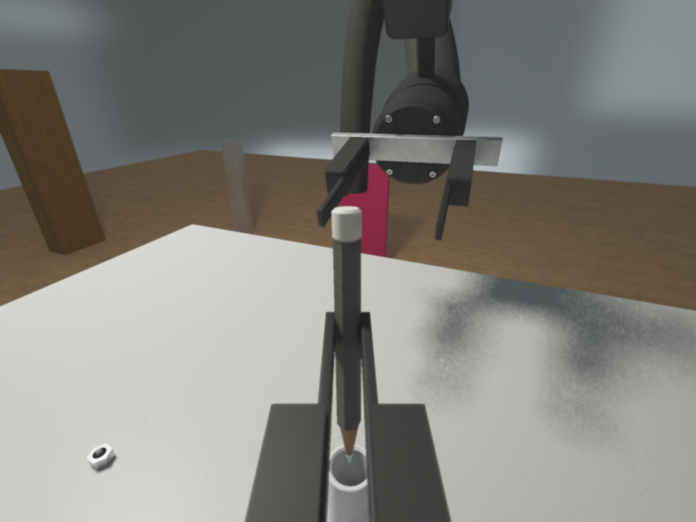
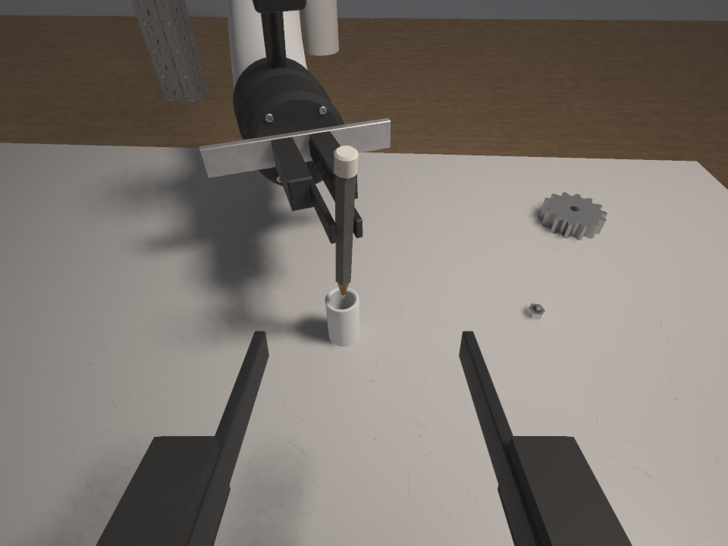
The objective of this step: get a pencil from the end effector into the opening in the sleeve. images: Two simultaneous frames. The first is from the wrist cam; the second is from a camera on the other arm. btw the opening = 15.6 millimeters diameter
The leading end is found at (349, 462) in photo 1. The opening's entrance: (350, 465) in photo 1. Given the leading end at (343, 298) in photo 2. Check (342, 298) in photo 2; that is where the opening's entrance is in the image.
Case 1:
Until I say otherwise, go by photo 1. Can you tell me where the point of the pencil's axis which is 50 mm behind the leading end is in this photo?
(348, 353)
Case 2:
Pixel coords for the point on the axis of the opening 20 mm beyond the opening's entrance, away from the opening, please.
(350, 432)
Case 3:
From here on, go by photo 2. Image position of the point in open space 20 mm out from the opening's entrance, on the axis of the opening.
(340, 274)
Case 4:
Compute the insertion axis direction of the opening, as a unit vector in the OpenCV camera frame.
[0.01, 0.72, 0.69]
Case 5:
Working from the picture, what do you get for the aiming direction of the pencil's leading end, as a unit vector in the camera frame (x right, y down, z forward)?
[-0.05, 0.60, 0.80]
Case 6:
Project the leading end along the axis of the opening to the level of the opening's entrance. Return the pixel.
(343, 299)
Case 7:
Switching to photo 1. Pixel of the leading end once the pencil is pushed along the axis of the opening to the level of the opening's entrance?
(349, 464)
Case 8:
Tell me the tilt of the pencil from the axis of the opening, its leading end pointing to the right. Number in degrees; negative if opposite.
0
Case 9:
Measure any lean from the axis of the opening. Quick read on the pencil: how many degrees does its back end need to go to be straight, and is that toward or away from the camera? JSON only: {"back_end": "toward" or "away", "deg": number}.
{"back_end": "toward", "deg": 10}
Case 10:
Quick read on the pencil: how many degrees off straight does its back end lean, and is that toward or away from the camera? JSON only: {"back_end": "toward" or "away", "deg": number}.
{"back_end": "away", "deg": 10}
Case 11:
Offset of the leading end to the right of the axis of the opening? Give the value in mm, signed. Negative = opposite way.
-0.5
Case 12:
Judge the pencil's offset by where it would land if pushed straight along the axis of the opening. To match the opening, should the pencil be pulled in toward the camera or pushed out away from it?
Pulled in
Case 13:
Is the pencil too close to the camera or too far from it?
Too far
